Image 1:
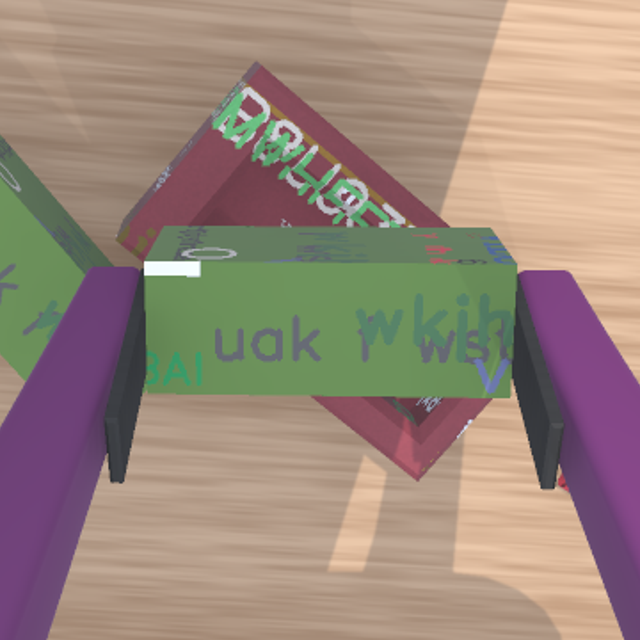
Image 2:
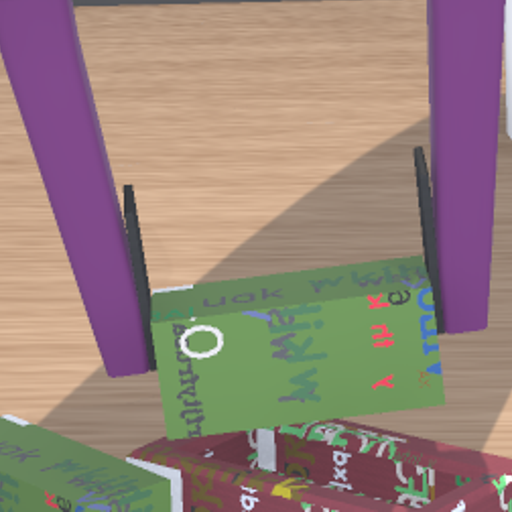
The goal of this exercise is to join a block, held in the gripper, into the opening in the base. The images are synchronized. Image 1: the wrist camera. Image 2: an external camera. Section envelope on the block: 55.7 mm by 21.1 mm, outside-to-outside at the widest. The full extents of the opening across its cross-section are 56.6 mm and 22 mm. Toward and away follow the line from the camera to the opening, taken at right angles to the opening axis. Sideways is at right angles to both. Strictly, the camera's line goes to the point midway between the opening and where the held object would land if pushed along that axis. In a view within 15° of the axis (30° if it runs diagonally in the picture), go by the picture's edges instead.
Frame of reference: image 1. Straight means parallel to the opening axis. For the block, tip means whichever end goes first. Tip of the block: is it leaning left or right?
Right.
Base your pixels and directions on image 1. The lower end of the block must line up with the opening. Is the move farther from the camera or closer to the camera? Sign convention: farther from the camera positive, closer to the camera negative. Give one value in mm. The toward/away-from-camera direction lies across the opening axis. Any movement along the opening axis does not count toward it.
5.8
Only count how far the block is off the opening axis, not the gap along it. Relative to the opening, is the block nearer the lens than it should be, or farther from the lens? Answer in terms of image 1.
Nearer
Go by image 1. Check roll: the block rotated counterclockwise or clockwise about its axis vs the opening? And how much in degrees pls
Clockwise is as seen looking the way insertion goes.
40 degrees counterclockwise
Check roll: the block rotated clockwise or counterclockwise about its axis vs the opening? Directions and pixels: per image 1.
Counterclockwise
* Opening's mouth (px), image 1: x=345, y=294
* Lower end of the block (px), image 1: x=326, y=286
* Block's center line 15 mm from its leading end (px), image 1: x=327, y=311
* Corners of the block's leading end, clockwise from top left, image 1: x=164, y=225, x=490, y=227, x=485, y=346, x=166, y=343
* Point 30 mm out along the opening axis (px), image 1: x=369, y=340
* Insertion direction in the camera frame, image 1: [-0.06, -0.19, 0.98]
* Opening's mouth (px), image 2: x=330, y=459
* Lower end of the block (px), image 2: x=304, y=403
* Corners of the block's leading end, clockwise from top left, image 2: x=168, y=402, x=435, y=368, x=445, y=404, x=167, y=440
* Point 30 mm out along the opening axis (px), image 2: x=325, y=316
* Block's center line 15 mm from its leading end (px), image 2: x=294, y=333
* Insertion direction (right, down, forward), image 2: [0.04, 0.98, 0.18]
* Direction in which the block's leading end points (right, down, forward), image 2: [0.13, 0.97, 0.21]
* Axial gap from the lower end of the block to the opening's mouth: 10.5 mm
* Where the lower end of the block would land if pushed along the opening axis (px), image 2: x=305, y=453
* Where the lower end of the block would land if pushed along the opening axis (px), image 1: x=319, y=272
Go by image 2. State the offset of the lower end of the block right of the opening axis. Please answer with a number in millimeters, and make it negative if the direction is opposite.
-5.0
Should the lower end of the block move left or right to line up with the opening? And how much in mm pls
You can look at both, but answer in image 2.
5.0 mm right
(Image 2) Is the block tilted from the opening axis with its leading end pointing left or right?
Right
